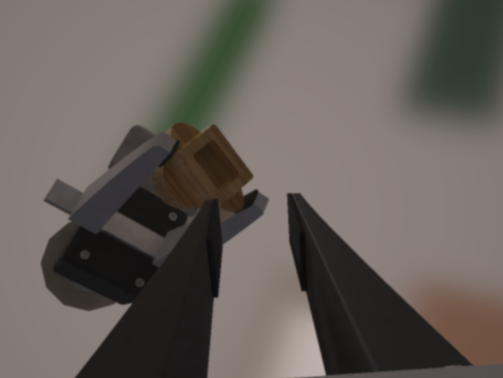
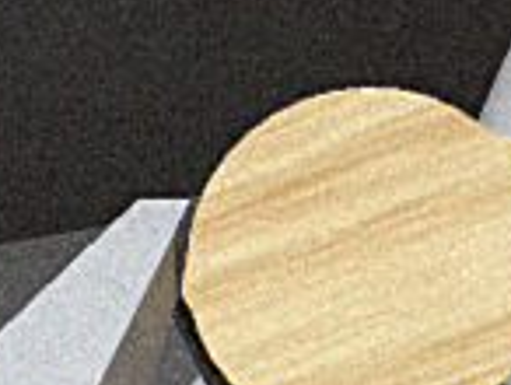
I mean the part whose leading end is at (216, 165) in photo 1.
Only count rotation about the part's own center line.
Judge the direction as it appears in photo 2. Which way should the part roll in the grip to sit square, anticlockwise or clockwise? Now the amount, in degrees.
21° clockwise

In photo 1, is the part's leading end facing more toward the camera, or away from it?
Toward

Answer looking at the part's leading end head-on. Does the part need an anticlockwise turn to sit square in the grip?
Yes

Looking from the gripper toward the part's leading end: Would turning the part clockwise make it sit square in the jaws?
Yes

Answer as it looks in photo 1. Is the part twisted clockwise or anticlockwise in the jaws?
Clockwise

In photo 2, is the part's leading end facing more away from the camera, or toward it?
Away
